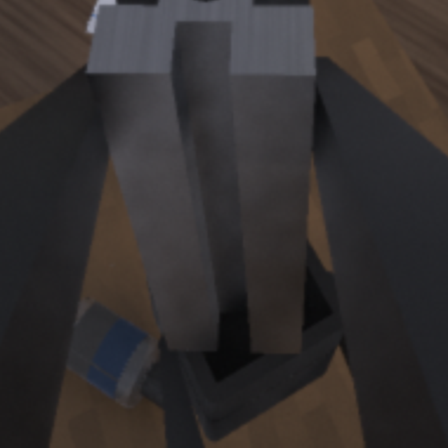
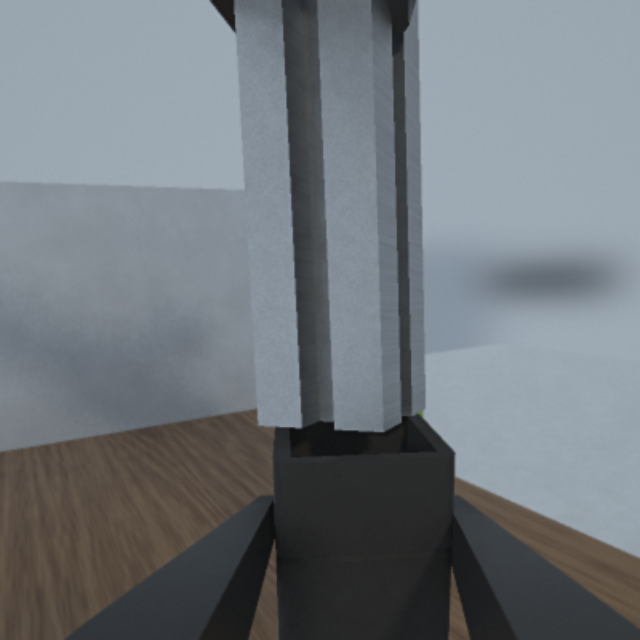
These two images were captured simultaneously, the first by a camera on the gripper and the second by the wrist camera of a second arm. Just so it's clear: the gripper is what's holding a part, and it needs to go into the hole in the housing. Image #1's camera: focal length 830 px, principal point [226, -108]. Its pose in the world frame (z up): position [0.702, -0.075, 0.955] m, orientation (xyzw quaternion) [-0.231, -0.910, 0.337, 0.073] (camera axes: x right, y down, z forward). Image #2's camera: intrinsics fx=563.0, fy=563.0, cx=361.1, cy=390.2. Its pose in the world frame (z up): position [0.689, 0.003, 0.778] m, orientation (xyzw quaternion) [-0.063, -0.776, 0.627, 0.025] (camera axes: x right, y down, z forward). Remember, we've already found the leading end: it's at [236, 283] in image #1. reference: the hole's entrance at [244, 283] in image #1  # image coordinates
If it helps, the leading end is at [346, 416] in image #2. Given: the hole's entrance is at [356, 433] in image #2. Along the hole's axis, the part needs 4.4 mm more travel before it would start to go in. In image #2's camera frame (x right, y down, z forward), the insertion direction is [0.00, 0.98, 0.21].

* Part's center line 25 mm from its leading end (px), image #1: [232, 240]
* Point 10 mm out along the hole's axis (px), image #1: [245, 270]
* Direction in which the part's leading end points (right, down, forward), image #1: [0.05, 0.71, 0.70]
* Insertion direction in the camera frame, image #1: [-0.01, 0.66, 0.75]
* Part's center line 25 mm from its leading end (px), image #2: [343, 310]
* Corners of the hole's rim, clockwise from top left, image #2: [289, 419], [407, 415], [437, 451], [290, 457]
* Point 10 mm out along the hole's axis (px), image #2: [356, 393]
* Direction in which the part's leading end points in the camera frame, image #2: [0.03, 0.99, 0.13]
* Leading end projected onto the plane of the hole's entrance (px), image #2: [347, 434]
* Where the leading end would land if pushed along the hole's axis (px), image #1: [236, 289]
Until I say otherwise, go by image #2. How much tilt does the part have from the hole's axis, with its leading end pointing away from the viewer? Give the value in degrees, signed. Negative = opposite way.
-5
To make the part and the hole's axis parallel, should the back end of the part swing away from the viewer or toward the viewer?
Toward
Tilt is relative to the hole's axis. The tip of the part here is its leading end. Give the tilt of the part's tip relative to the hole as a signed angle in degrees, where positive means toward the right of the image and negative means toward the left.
+2°
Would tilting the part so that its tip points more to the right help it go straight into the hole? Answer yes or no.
no
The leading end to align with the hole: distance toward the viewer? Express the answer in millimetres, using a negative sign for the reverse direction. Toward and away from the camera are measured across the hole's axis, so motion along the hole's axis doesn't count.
-0.4
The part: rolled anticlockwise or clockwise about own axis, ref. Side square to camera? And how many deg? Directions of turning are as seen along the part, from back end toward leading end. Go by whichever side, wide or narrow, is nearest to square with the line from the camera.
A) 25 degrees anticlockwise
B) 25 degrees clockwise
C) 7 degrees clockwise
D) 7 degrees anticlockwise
B
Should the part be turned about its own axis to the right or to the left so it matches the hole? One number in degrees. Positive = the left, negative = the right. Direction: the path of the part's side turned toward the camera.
-30
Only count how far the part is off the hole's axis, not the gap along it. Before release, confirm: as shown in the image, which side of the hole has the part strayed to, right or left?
Left
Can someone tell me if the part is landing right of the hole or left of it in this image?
It's landing left of it.
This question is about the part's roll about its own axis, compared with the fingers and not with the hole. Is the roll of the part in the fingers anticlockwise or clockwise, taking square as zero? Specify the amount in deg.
Clockwise, 3 degrees
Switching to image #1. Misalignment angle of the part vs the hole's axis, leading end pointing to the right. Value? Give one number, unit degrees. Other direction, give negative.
4
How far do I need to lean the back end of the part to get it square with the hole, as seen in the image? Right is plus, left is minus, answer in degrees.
4°
